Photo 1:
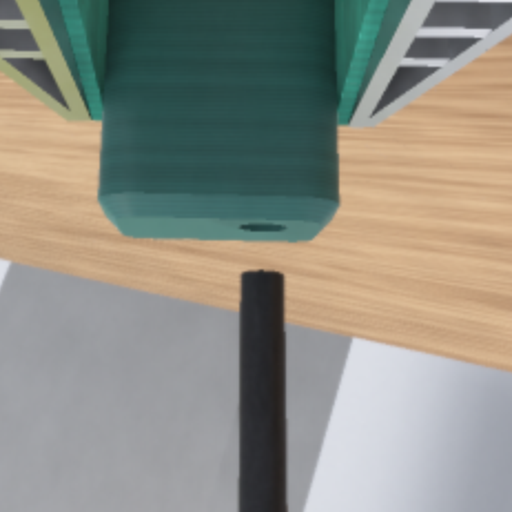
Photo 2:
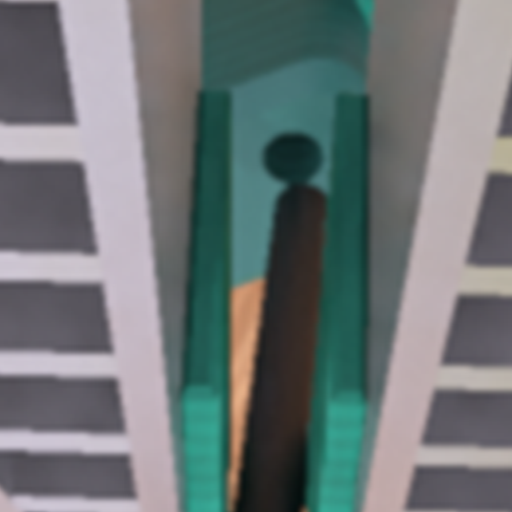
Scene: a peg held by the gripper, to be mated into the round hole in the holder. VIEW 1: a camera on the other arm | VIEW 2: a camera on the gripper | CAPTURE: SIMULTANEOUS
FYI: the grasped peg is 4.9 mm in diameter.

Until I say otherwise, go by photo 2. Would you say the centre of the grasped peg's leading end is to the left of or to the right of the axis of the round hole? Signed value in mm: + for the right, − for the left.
0.9
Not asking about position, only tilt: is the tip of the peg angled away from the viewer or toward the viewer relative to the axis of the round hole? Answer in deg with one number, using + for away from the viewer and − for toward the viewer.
6
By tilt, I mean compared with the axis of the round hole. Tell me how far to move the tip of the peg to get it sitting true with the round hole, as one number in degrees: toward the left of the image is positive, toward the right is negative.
3°
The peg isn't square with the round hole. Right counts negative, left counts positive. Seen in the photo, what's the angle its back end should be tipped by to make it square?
-3°
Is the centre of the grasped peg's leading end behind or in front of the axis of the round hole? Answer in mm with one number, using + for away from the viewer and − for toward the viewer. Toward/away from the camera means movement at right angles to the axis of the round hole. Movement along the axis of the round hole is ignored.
2.0
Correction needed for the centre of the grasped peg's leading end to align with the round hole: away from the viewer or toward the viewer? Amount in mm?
2.0 mm toward
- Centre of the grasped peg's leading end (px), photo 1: (262, 275)
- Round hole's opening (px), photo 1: (263, 227)
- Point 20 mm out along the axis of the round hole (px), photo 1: (263, 426)
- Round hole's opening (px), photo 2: (292, 158)
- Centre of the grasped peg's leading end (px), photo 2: (302, 208)
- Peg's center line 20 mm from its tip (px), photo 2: (289, 328)
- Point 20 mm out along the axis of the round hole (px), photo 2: (289, 292)
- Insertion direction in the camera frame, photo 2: [0.06, -0.62, 0.78]
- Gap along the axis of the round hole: 4.8 mm
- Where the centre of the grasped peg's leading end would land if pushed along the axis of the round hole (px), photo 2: (303, 178)
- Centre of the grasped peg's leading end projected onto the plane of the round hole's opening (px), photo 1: (262, 231)
